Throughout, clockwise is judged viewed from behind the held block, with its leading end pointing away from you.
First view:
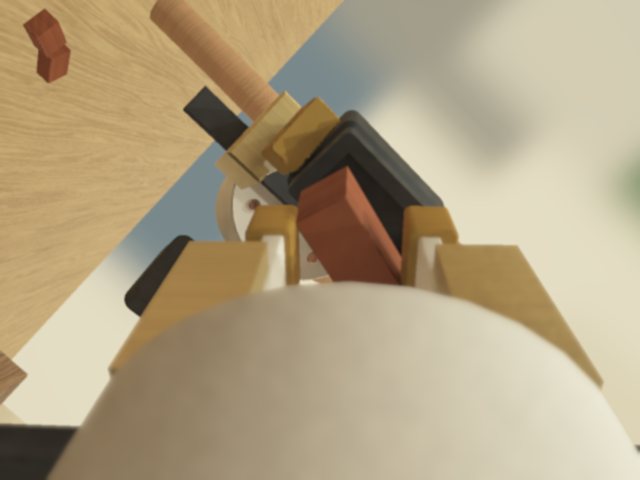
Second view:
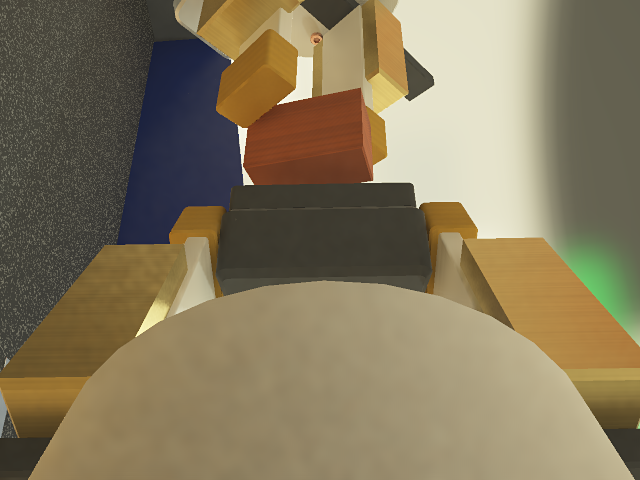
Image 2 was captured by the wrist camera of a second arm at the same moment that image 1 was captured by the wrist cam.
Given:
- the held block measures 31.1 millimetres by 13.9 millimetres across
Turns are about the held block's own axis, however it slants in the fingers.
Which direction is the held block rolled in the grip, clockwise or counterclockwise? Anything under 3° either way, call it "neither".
counterclockwise

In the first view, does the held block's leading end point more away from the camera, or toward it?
away
